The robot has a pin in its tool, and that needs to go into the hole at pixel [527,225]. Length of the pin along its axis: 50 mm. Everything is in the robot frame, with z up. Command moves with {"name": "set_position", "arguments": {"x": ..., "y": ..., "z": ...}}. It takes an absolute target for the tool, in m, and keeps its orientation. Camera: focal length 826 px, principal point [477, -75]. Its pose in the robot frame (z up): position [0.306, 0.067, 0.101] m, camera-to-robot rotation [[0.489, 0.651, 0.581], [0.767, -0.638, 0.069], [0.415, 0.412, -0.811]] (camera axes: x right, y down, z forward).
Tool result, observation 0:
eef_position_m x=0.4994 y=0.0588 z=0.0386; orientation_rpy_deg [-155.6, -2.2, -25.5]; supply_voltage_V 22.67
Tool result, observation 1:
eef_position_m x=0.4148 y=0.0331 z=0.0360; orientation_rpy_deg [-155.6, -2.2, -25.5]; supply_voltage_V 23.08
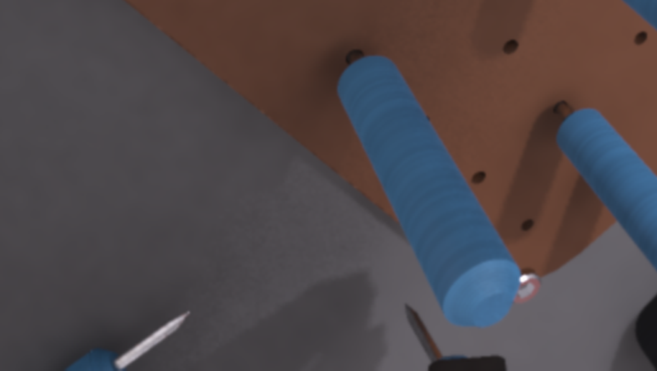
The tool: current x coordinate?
0.4148 m

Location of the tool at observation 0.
x=0.4994 y=0.0588 z=0.0386

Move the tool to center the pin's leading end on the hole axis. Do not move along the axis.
{"name": "set_position", "arguments": {"x": 0.4216, "y": 0.0548, "z": 0.0360}}

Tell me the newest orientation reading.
[-155.6, -2.2, -25.5]
